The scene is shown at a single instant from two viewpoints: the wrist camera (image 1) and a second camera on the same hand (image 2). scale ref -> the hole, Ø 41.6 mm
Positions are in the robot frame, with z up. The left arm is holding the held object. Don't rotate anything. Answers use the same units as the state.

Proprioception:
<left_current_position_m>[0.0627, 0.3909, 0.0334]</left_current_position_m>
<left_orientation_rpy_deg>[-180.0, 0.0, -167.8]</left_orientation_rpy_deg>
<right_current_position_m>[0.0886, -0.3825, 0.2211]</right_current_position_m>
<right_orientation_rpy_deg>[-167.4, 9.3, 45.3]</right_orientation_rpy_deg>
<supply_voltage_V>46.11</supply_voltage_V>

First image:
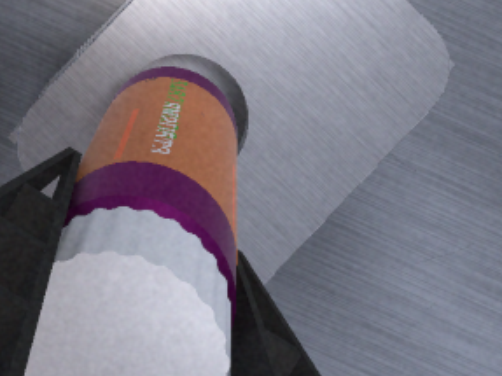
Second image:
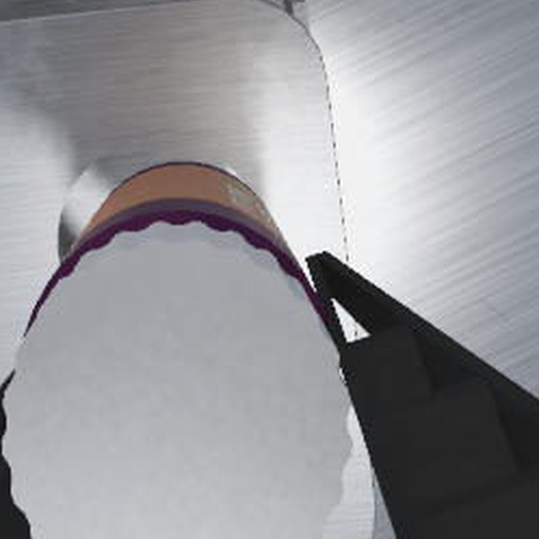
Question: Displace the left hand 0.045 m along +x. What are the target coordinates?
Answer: [0.1077, 0.3909, 0.0334]

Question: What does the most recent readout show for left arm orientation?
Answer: [-180.0, 0.0, -167.8]
